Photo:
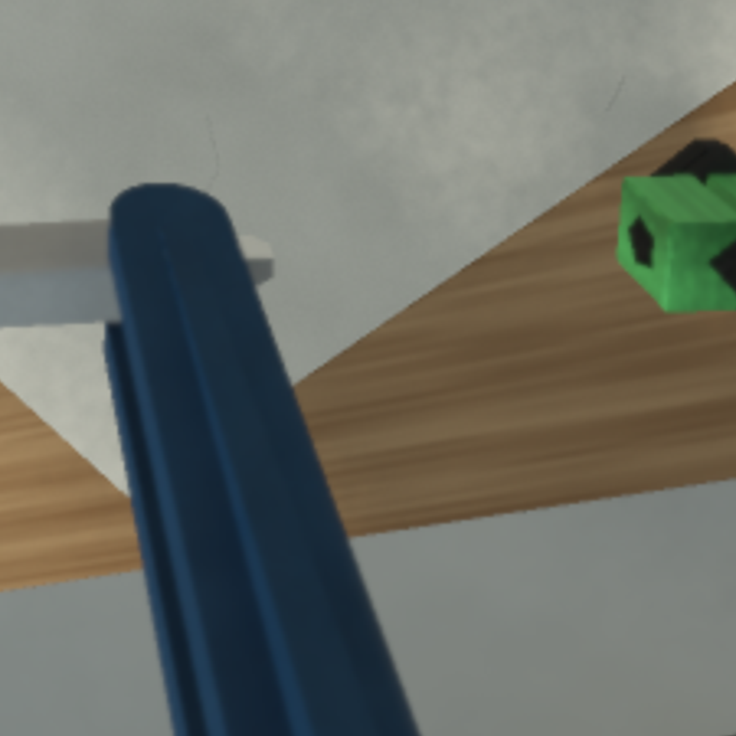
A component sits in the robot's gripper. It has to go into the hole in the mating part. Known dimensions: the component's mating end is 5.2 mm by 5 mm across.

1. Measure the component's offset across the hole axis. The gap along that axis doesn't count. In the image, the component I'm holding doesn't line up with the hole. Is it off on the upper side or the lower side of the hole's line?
lower

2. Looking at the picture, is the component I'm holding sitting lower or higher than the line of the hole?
lower

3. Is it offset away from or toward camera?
Toward

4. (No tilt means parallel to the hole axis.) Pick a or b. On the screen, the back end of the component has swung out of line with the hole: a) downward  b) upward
a

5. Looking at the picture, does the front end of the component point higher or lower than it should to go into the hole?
higher
